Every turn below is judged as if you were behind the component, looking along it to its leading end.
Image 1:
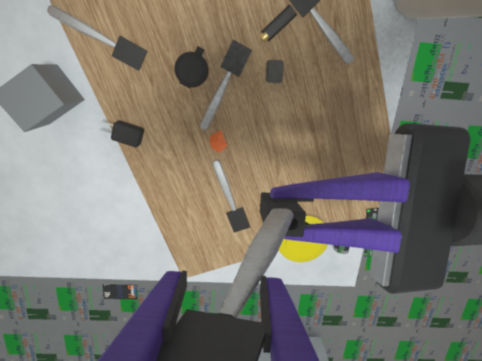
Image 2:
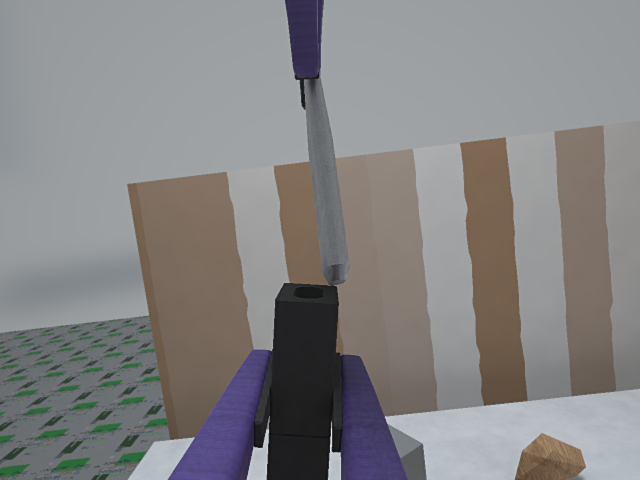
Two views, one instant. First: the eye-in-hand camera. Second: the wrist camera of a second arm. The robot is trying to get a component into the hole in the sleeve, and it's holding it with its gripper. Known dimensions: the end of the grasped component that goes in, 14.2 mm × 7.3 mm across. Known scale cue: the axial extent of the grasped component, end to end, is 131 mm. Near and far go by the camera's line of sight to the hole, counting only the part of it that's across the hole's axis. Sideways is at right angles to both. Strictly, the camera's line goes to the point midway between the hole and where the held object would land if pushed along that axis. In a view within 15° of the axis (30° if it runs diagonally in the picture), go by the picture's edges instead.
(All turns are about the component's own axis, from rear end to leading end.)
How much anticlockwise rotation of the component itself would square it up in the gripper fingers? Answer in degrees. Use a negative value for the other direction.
-10

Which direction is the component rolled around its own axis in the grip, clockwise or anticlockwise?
anticlockwise

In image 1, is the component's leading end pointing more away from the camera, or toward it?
away
